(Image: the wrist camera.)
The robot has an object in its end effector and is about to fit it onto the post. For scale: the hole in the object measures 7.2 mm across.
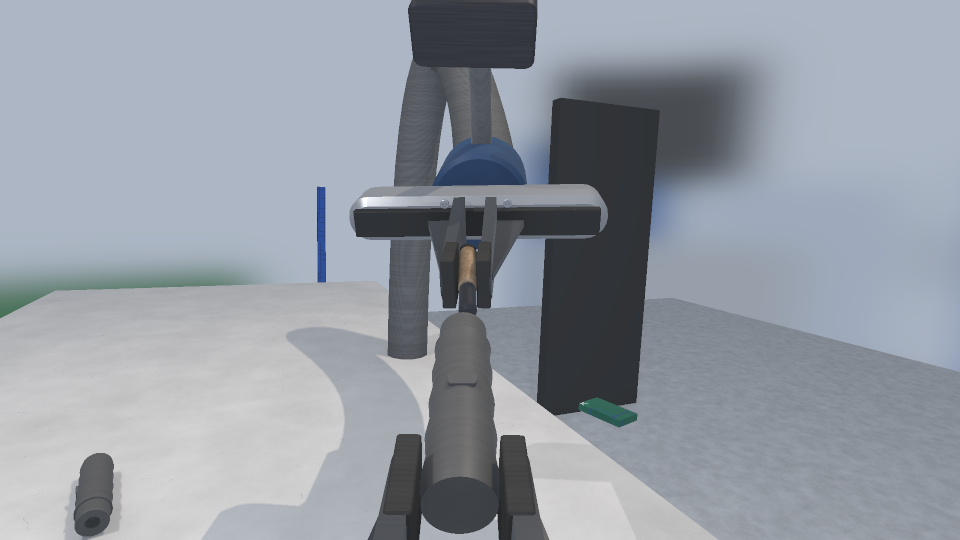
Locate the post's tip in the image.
(467, 313)
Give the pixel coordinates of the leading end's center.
(463, 332)
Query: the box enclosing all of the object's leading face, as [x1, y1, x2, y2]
[440, 311, 486, 351]
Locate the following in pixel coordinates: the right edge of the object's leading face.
(486, 332)
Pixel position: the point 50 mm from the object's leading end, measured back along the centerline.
(461, 432)
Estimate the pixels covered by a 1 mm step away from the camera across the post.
2.4
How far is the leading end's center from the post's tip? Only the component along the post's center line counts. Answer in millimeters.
11.7 mm
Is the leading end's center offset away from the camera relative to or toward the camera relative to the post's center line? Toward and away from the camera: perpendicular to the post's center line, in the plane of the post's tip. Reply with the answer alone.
Away
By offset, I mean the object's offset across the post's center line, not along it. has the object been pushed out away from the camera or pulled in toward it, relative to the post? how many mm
pushed out away from the camera, 1.0 mm
